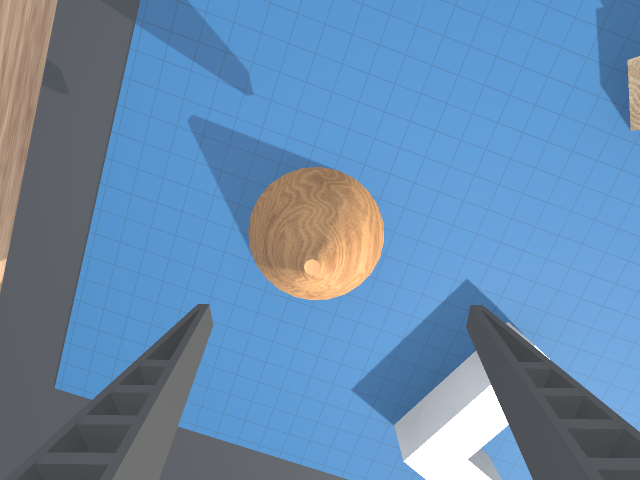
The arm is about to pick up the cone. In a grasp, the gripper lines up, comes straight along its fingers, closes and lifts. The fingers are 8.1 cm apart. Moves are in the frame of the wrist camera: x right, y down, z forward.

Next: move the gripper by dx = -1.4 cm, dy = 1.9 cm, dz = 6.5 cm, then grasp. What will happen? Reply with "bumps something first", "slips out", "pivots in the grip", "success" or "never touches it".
never touches it
